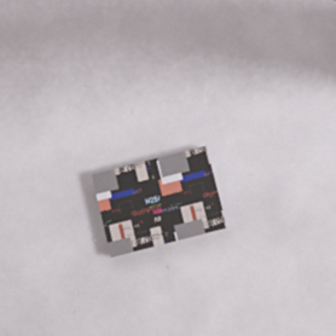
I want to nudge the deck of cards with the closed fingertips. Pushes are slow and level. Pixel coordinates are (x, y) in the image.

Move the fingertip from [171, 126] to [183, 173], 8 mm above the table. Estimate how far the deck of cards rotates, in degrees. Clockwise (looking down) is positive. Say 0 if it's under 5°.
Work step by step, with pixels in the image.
In the image, it goes mostly down.
The center of mass is at [159, 201].
The push's line passes right of the center of mass.
Pushing down, right of the center of mass, turns it clockwise.
Answer: 14
